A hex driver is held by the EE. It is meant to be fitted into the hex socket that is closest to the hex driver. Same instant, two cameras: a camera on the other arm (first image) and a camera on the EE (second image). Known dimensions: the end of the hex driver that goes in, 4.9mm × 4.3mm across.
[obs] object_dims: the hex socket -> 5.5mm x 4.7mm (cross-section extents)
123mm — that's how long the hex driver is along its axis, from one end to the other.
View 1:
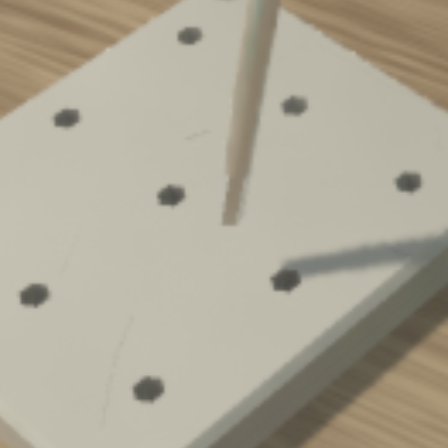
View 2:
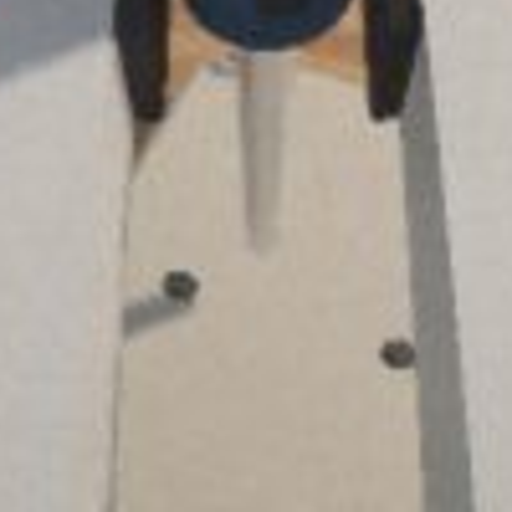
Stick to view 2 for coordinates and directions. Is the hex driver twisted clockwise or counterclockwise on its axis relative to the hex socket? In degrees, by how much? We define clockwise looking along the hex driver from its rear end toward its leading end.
Can't tell exactly from this view: somewhere between 16° counterclockwise and 47° counterclockwise. I'd look again from closer, or from another side.
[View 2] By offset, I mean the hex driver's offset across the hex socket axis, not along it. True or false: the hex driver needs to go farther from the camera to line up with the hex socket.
False
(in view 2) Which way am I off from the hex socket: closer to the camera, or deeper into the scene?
Deeper into the scene.
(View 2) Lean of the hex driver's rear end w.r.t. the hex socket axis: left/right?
left
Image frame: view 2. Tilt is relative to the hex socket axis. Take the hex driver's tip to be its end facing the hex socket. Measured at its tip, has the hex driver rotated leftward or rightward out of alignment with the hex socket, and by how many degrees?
Rightward, 5°
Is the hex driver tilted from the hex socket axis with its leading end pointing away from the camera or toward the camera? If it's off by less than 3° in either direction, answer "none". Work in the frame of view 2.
away
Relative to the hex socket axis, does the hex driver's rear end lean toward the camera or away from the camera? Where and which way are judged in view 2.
toward
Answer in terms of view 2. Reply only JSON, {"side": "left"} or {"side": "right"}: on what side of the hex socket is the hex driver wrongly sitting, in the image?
{"side": "right"}
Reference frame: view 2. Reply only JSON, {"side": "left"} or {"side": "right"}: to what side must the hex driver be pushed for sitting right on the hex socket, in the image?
{"side": "left"}
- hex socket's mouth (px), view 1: (285, 280)
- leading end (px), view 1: (227, 218)
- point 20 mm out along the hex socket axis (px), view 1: (272, 200)
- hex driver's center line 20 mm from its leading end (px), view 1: (244, 117)
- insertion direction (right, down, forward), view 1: [0.00, 0.69, 0.72]
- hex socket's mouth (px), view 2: (180, 285)
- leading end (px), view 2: (262, 239)
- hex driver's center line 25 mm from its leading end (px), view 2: (264, 178)
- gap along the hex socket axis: 13 mm
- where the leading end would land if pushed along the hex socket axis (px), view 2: (249, 286)
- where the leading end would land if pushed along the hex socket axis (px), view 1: (237, 267)
